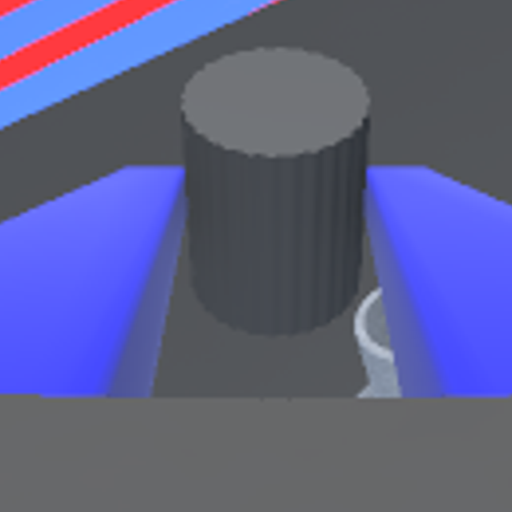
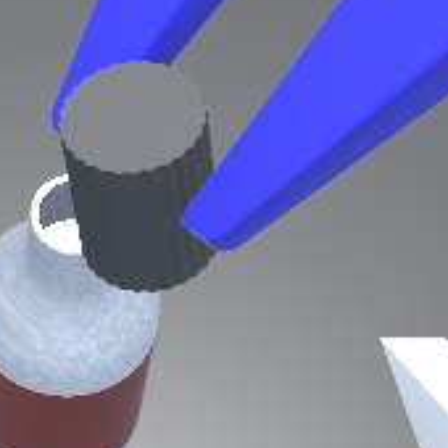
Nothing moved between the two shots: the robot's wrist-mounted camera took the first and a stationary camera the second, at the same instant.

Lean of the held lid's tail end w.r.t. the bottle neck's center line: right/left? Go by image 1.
right
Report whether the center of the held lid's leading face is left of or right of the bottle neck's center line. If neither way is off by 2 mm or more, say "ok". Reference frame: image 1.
left
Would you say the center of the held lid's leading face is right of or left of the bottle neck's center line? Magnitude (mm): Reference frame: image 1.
left, 11 mm
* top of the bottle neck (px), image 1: (409, 315)
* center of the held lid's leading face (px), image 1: (275, 275)
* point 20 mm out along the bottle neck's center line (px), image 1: (368, 162)
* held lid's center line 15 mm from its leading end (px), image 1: (275, 149)
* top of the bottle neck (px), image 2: (76, 213)
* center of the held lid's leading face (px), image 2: (150, 237)
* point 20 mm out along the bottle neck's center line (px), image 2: (87, 122)
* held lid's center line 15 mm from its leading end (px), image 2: (137, 149)
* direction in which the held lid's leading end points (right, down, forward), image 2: [0.15, 0.53, 0.83]
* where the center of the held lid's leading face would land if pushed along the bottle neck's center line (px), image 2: (143, 275)
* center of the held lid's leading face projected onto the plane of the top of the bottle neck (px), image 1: (297, 338)
